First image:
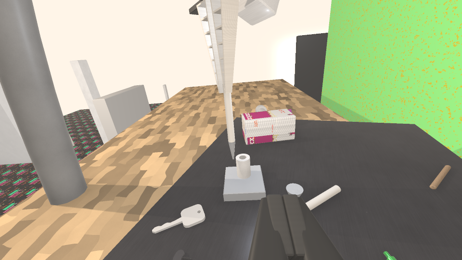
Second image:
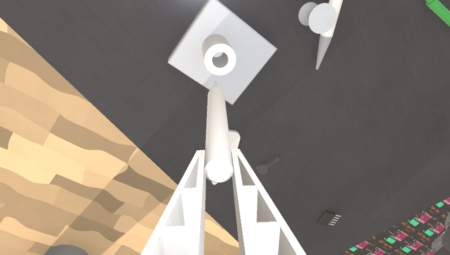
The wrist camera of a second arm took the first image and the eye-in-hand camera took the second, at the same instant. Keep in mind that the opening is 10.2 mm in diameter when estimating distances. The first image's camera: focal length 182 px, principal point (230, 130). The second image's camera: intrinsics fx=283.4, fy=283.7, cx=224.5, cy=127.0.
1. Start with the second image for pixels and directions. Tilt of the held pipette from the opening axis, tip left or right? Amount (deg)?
4° right

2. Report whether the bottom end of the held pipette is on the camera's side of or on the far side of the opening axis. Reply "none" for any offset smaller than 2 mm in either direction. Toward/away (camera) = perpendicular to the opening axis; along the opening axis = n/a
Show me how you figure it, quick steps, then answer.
The second image: tip at (215, 82), opening at (220, 59)
The first image: tip at (233, 159), opening at (242, 157)
Let g be the gap along the axis, d the offset away from the second image's camera, and s the offset to the right in the second image
s ≈ -7.3 mm
In the second image it looks 11.6 mm out along the axis: 0.29 g + 0.96 d + 0.07 s = 11.6
In the first image it looks -1.6 mm out along the axis: 0.85 g - 0.43 d - 0.31 s = -1.6
Solving: g = 1.6 mm, d = 12.1 mm
Answer: far side

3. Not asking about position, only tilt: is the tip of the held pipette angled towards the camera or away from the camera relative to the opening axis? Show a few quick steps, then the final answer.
Tip at (215, 82)
50 mm back along its center line: (216, 111)
If it were straight, that would be at (225, 116)
The difference has a component of 8.0 px towards the camera
At about 1.84 px/mm, that's 8.0 / 1.84 = 4.3 mm
Its rear end leans asin(4.3 / 50) = 5° that way, so its tip points away from the camera
Answer: away
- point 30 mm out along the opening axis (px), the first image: (241, 138)
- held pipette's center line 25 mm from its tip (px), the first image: (231, 142)
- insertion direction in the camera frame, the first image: [0.09, 0.91, 0.40]
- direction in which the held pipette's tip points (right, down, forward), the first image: [0.09, 0.95, 0.29]
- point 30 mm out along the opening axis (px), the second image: (226, 75)
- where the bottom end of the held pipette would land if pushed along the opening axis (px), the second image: (215, 81)
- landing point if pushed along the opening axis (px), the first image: (233, 160)

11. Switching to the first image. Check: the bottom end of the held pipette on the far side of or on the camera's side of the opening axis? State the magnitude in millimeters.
5.2 mm to the camera's side

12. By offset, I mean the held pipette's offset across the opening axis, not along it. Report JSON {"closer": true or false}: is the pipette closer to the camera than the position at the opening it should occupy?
{"closer": true}
